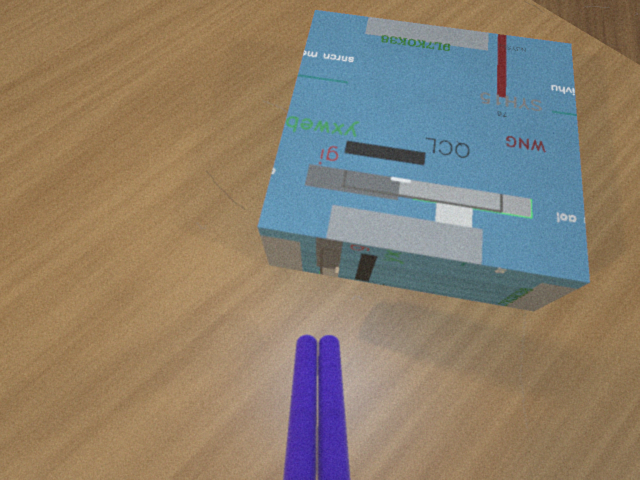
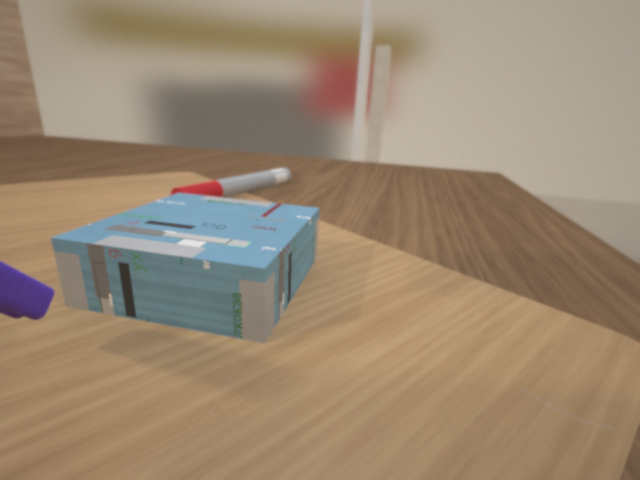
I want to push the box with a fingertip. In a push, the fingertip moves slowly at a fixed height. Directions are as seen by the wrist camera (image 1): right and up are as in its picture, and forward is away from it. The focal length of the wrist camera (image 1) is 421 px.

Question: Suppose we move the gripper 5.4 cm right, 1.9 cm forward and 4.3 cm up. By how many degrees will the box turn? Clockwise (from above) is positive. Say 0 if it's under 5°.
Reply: -31
